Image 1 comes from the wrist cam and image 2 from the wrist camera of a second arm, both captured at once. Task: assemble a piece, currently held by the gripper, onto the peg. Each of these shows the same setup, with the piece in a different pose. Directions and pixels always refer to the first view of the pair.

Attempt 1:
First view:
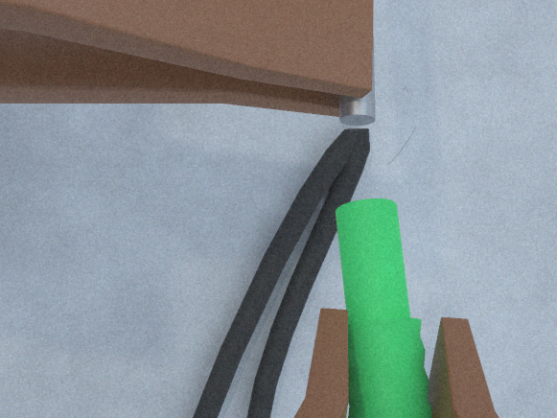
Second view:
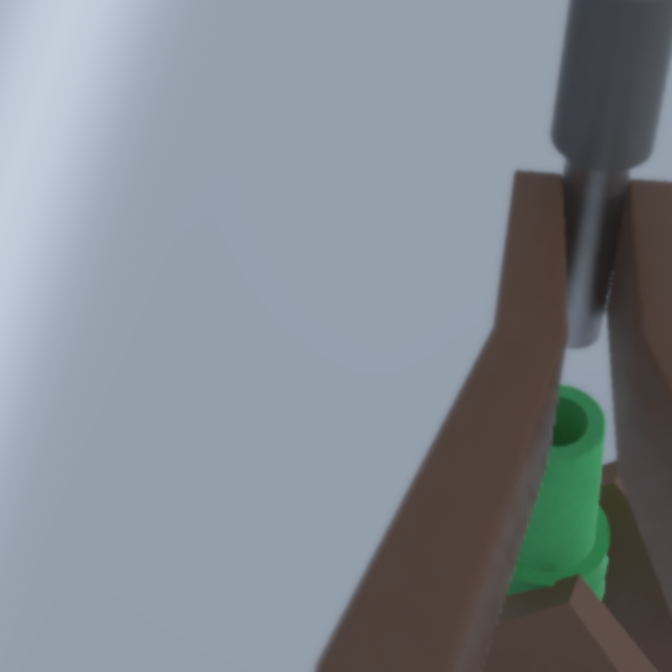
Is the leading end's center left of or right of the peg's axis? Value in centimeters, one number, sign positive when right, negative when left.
+0.12
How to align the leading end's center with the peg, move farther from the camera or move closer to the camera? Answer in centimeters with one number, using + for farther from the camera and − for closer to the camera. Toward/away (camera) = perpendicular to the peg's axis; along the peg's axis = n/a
-0.01
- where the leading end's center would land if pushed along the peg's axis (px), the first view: (364, 120)
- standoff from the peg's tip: 1.66 cm

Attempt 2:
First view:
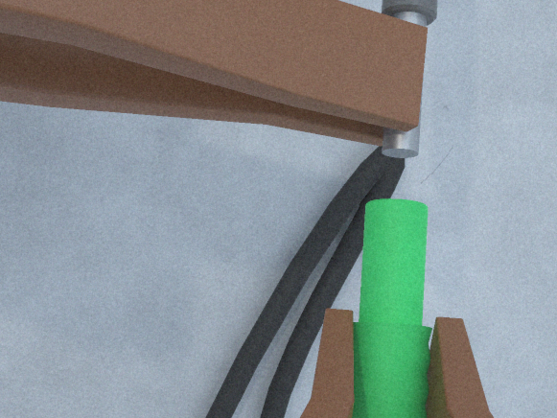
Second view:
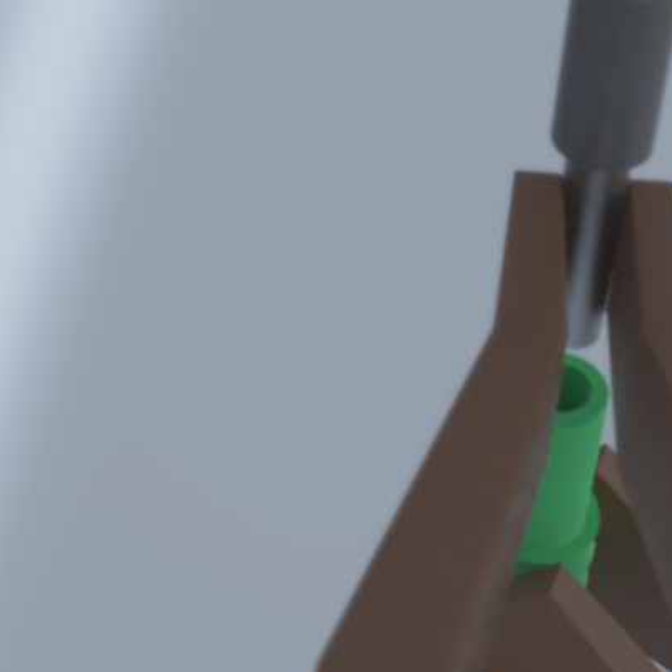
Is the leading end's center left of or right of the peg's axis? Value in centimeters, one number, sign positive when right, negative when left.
0.00
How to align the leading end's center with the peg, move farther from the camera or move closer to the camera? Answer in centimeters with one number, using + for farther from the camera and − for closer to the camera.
-0.01
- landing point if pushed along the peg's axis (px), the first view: (400, 153)
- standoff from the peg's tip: 0.97 cm
